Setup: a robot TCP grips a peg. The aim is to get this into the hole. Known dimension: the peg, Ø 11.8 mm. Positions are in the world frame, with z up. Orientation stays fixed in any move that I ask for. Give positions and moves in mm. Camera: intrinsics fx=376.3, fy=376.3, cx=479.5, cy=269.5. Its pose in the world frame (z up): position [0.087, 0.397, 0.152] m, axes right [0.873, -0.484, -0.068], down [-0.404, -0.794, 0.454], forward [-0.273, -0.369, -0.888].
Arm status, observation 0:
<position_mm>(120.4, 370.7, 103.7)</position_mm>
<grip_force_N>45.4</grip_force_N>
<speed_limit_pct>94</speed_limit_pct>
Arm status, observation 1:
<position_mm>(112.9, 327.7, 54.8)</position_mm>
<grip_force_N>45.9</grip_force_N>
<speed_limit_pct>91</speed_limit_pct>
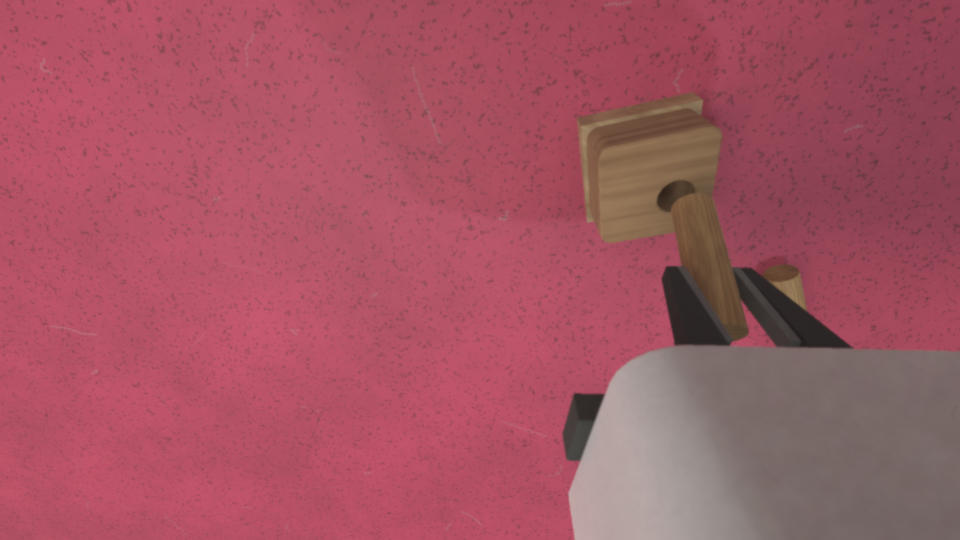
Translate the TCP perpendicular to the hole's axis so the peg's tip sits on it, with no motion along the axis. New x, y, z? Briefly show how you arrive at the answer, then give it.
Now at (112.9, 327.7, 54.8)
Move by (-1.0, -2.4, -0.5)
x: 112.9 - 1.0 = 111.9
y: 327.7 - 2.4 = 325.3
z: 54.8 - 0.5 = 54.3
Answer: (111.9, 325.3, 54.3)
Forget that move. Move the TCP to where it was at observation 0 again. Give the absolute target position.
(120.4, 370.7, 103.7)
